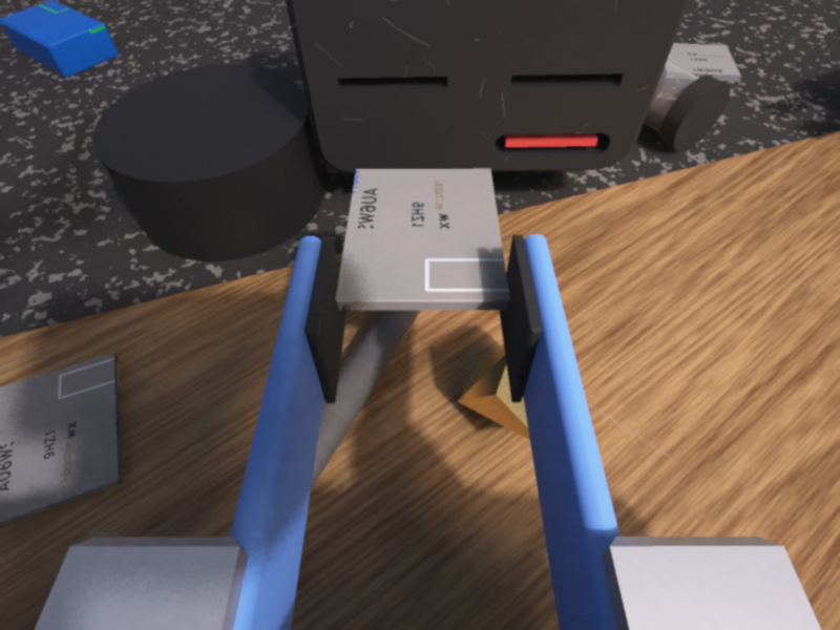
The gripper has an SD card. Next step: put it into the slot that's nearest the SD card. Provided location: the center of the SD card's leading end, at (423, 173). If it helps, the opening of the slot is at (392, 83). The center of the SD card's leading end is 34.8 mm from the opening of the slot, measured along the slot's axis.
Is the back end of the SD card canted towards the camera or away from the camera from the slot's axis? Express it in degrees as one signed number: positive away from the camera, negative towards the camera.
-3.4
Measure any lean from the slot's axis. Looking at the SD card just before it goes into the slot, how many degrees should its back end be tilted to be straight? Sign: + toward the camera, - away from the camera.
-3.4°
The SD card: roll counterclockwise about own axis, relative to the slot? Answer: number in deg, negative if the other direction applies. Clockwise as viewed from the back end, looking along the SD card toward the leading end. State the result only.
-0.3
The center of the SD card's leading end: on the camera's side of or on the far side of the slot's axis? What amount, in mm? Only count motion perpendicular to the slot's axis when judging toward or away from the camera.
camera's side, 2 mm
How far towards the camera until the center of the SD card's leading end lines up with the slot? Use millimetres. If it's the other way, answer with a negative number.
-2
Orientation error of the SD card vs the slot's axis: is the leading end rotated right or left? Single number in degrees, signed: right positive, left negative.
0.6
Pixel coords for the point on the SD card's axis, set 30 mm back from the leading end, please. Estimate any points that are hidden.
(422, 295)
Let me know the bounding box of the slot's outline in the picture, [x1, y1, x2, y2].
[337, 76, 448, 90]
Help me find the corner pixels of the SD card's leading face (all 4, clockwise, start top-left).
(356, 168), (490, 168), (489, 178), (357, 178)
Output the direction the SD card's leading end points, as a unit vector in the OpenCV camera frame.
[0.01, -0.76, 0.65]
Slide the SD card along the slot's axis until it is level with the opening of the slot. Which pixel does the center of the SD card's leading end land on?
(422, 75)
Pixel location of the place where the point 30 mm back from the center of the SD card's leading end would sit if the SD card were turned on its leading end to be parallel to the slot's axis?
(424, 303)
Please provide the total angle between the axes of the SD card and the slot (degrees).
3.5°
